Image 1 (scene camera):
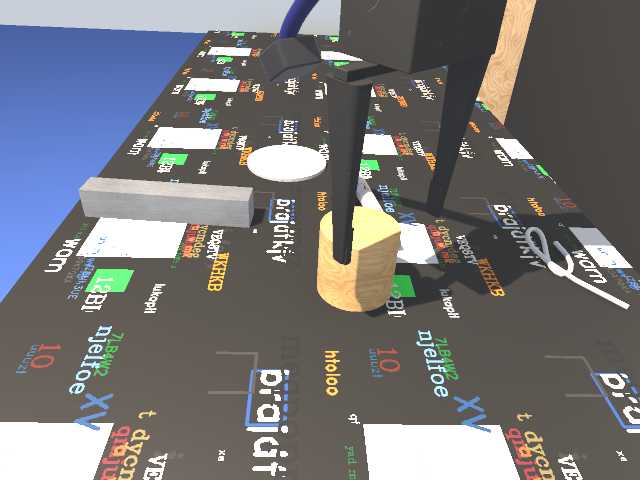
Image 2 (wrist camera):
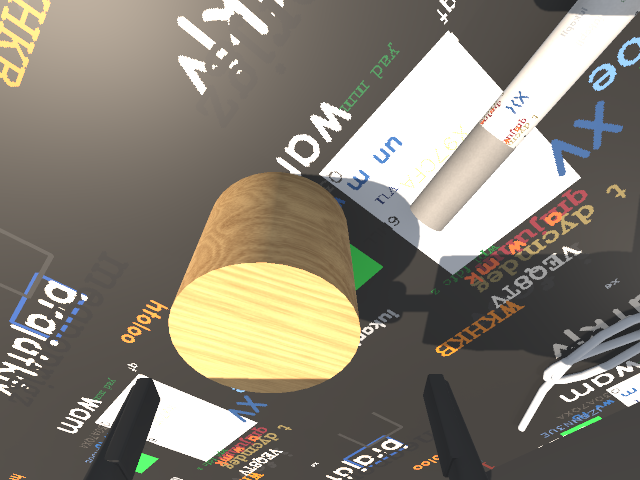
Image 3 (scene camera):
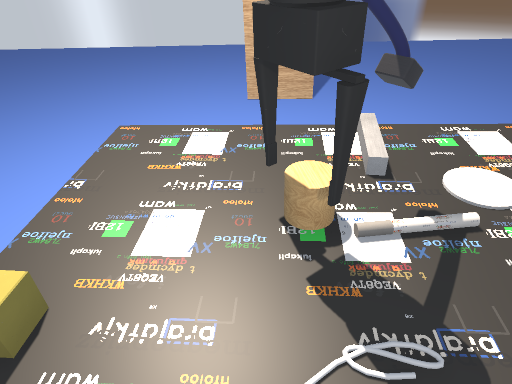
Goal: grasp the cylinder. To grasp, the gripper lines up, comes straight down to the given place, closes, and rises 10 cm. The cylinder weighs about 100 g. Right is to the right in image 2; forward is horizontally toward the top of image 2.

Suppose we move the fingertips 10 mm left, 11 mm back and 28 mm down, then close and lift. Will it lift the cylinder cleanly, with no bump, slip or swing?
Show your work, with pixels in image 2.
Open fingertips: (161, 346) and (383, 343)
Their height above the table: 33 mm
Way in: clear.
The fingers overlap it by 26 mm from their tips.
They only catch its edge, so the first finger pushes it aside.
Answer: No.

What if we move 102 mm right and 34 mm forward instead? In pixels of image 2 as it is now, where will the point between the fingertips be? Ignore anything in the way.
(616, 317)

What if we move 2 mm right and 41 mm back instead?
(299, 446)

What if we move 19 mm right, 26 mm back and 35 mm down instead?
(337, 354)

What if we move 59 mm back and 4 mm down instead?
(297, 458)
